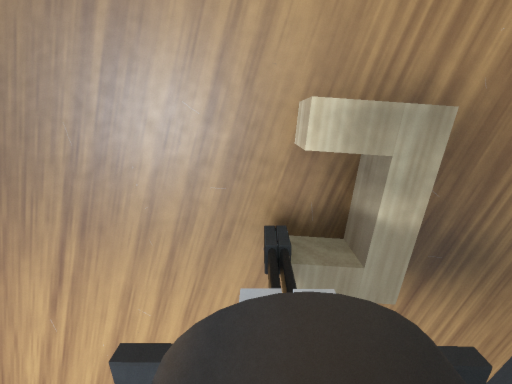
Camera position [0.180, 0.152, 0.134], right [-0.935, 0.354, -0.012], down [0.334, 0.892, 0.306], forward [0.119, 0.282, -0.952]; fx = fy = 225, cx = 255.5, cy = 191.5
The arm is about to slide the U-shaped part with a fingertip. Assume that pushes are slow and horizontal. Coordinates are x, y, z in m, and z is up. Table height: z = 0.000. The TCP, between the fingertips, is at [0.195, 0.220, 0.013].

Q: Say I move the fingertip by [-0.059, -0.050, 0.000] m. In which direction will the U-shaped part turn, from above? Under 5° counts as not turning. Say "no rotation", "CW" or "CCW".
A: CW

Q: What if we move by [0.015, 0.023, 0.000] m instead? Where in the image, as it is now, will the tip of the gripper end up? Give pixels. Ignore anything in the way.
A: [265, 275]

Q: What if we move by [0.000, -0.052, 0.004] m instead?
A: [242, 159]
